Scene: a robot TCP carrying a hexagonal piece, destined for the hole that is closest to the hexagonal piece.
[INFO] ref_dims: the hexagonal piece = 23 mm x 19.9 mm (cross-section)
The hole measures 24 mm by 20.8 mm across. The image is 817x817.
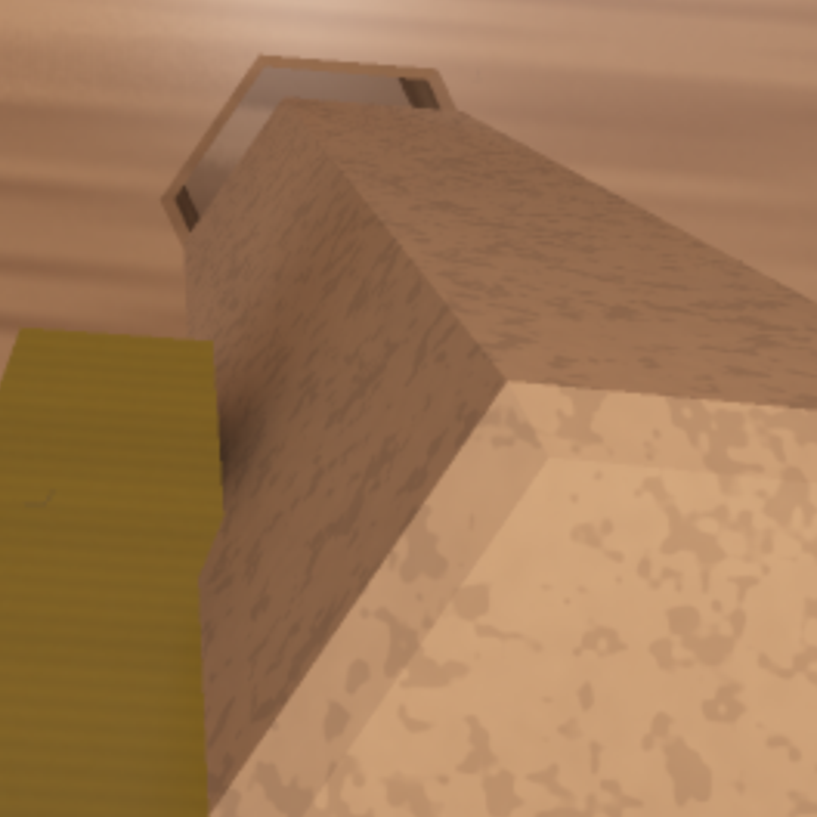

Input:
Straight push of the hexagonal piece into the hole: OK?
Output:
Yes. It's lined up and straight, so guide it straight in.
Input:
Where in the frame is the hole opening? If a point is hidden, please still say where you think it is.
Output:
[337, 215]
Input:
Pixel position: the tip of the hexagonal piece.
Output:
[359, 255]
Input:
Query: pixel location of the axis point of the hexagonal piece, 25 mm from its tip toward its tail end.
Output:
[418, 348]
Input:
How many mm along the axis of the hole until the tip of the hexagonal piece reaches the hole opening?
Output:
Unclear when looking along the axis: probably 11 to 24 mm. A side view would settle it.
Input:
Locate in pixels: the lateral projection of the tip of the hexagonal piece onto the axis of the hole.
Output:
[359, 250]
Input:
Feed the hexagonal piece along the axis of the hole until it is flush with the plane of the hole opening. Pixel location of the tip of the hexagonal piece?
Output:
[337, 219]
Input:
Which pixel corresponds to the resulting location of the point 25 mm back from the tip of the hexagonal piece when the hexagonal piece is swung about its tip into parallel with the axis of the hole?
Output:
[418, 350]
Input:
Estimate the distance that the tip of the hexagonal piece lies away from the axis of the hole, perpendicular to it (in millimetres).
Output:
0
